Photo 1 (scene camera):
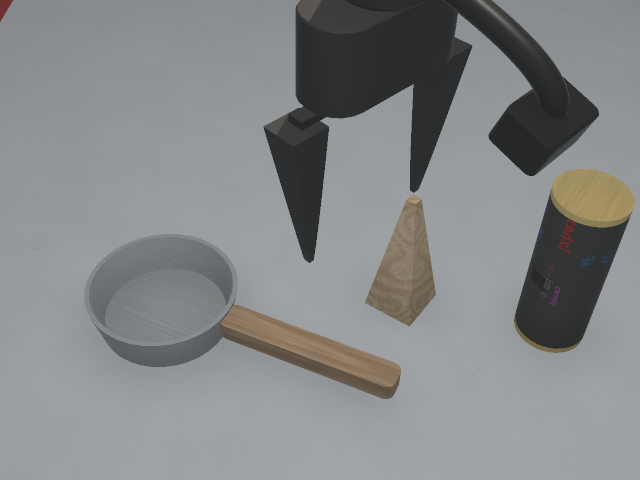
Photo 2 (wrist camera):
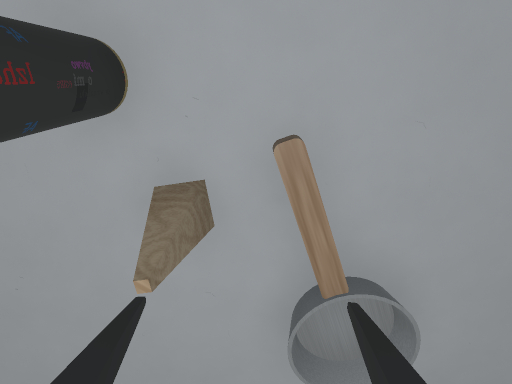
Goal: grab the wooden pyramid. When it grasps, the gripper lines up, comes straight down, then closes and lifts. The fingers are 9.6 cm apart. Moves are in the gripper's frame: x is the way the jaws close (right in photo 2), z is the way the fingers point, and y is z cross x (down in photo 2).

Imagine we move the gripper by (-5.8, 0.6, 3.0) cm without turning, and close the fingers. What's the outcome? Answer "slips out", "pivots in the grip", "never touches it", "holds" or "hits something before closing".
holds

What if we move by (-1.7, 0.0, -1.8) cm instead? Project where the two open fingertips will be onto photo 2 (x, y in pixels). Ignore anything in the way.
(90, 326) and (318, 332)

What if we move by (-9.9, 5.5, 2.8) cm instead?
(5, 338) and (163, 342)
